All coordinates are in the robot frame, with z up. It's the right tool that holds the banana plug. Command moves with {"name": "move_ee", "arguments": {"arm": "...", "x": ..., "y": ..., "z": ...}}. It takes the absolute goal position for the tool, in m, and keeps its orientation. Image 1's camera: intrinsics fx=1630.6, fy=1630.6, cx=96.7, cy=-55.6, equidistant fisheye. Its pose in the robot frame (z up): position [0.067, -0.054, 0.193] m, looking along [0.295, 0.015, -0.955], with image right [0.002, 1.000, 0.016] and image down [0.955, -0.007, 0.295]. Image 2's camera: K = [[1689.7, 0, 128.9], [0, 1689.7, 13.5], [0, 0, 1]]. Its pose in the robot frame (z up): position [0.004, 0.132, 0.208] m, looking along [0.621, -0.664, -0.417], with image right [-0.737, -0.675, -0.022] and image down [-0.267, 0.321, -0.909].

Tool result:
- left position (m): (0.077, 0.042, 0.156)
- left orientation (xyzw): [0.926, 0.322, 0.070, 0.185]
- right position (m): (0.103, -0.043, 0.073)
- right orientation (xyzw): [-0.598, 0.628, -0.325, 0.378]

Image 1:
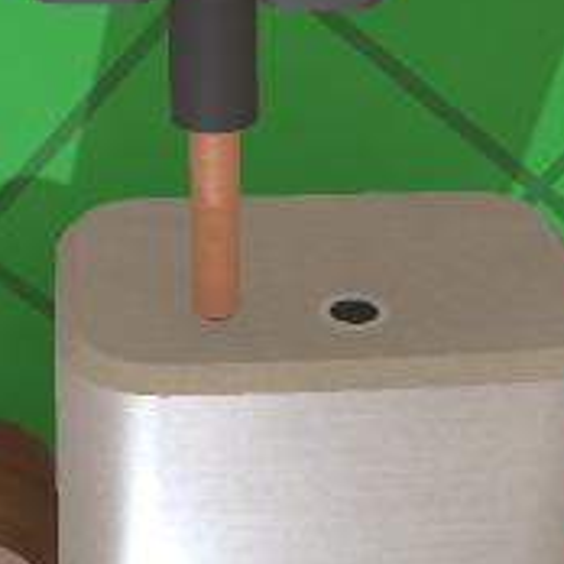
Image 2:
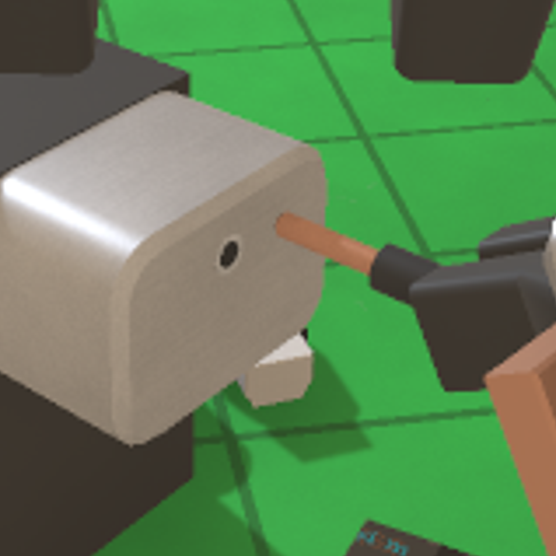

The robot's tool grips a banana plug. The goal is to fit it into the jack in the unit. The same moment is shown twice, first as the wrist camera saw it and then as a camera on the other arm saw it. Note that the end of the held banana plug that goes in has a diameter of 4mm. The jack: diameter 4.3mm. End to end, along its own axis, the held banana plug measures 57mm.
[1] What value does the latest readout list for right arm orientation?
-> [-0.598, 0.628, -0.325, 0.378]
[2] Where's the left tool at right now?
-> (0.077, 0.042, 0.156)
